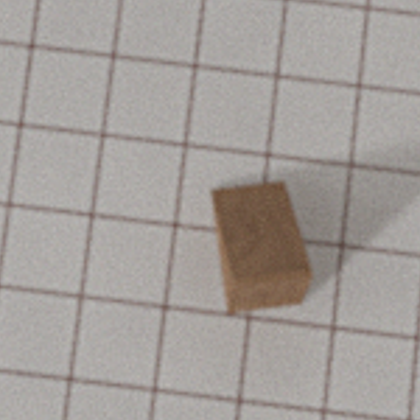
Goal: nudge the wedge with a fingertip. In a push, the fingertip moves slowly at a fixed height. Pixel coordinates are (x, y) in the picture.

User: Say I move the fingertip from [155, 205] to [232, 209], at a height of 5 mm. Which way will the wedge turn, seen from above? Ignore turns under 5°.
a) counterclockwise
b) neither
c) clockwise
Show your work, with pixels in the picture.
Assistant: In the picture, it goes mostly right.
The center of mass is at [261, 255]. Projected to the push's height, it's at [259, 261].
The push's line passes above the center of mass.
Pushing right, above the center of mass, turns it clockwise.
Answer: c
